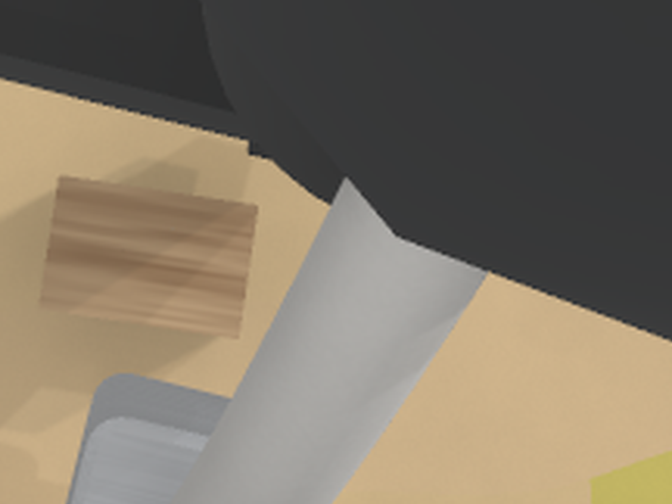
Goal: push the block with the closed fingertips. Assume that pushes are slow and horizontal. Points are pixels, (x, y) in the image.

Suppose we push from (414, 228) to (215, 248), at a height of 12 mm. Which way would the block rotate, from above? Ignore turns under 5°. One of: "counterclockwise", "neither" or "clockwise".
neither
